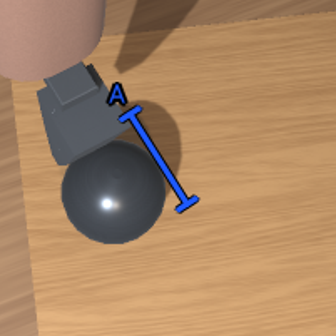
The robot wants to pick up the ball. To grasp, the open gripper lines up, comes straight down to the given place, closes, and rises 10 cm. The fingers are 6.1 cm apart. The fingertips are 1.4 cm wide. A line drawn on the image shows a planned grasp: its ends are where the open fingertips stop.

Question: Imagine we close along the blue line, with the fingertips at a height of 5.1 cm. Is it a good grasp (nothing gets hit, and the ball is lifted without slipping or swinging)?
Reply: No
